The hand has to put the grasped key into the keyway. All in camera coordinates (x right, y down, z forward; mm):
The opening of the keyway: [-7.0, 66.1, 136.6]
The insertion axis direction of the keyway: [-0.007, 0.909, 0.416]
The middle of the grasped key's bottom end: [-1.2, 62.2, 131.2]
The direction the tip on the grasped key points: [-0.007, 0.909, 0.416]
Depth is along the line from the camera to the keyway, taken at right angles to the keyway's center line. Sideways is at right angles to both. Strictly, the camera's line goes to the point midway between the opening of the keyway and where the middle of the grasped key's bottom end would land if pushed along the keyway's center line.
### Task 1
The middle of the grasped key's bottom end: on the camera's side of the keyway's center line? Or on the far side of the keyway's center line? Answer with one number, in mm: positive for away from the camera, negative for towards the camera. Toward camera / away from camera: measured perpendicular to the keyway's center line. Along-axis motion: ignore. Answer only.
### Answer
-3.4
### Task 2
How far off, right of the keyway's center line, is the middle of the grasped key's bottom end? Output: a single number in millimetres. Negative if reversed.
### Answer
5.7
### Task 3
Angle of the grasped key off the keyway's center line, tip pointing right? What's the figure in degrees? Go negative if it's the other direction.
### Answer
0
